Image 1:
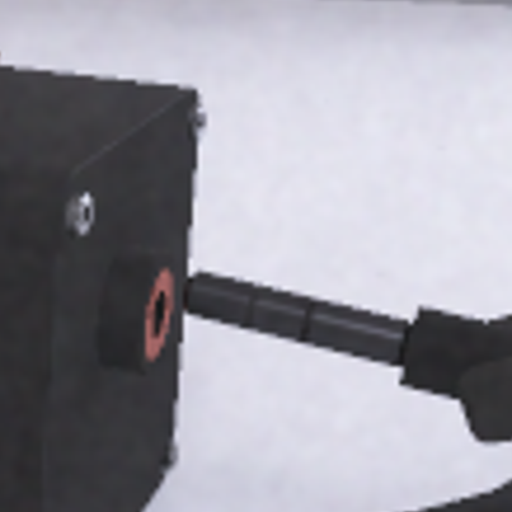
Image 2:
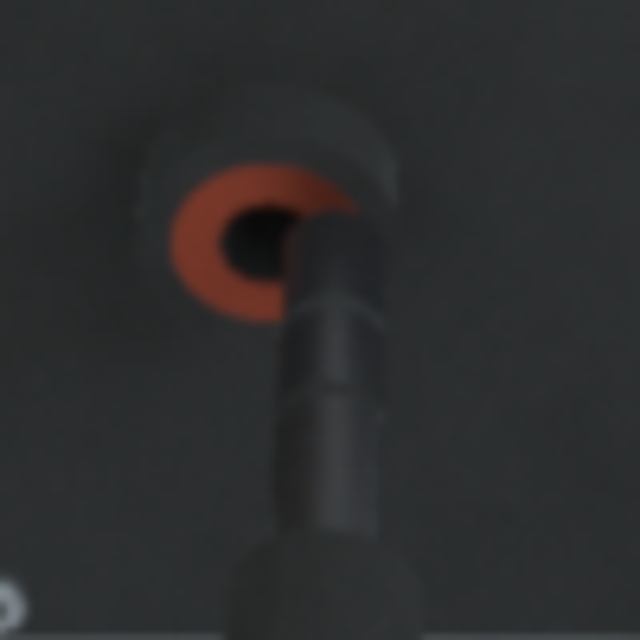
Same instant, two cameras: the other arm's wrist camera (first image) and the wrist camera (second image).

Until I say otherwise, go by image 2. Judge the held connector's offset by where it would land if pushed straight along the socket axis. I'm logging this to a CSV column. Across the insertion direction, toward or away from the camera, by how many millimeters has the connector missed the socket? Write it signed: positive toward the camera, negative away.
2.5
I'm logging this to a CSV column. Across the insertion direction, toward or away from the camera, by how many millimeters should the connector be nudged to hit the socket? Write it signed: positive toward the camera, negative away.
-2.5
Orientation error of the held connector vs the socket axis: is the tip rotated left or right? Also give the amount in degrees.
Right, 1 deg
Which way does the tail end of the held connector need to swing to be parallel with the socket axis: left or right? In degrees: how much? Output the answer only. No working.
Right, 1 deg
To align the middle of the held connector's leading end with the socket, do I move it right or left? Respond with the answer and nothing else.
Left
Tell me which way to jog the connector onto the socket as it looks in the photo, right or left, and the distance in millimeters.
Left, 4.3 millimeters
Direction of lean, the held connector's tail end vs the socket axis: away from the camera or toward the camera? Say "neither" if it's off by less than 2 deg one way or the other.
Away
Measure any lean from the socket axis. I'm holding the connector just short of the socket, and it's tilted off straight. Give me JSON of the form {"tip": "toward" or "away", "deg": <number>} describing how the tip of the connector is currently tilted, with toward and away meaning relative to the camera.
{"tip": "toward", "deg": 4}
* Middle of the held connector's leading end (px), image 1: (187, 291)
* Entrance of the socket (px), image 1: (158, 314)
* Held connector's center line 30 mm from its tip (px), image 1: (410, 345)
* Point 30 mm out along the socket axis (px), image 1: (385, 354)
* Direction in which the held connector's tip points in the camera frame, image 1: [-0.89, -0.22, 0.39]
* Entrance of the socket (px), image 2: (268, 243)
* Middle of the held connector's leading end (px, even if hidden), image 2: (335, 237)
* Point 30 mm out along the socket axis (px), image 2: (259, 568)
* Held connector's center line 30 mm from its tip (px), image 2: (324, 597)
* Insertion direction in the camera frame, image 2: [0.00, -0.56, 0.83]
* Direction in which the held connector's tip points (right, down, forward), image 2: [0.03, -0.62, 0.79]
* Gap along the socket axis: 2.7 mm
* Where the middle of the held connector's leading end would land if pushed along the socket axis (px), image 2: (335, 212)
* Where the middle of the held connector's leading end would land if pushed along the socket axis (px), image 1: (168, 287)
